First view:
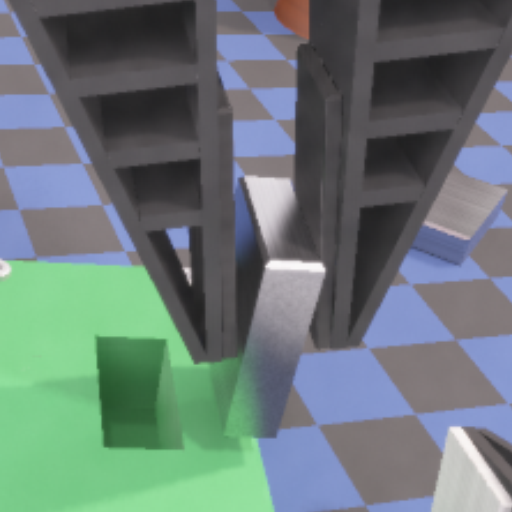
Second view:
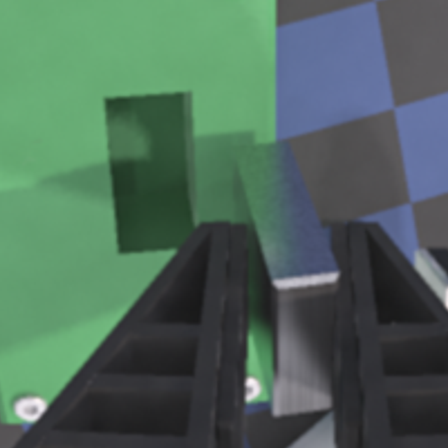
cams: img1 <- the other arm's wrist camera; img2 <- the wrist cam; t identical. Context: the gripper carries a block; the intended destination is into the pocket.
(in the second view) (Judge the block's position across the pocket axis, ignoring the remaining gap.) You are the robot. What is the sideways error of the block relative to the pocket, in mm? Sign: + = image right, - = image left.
+13.1 mm
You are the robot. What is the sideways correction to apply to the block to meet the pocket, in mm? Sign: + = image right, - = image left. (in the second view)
-13.1 mm
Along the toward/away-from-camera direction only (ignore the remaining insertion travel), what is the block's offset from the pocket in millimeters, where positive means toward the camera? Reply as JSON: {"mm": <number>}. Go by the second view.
{"mm": -5.8}
